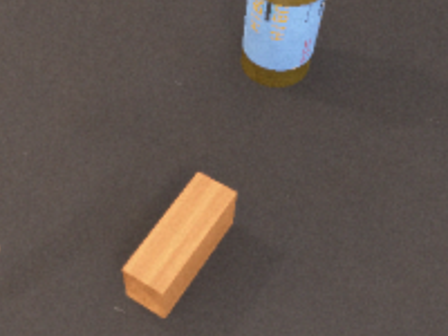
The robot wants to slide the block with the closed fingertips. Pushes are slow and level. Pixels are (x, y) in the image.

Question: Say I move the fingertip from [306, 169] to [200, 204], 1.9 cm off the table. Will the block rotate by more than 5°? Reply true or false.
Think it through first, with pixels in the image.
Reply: In the image, it goes mostly left.
The center of mass is at [181, 244].
The push's line passes above the center of mass.
Pushing left, above the center of mass, turns it counterclockwise.
Answer: true
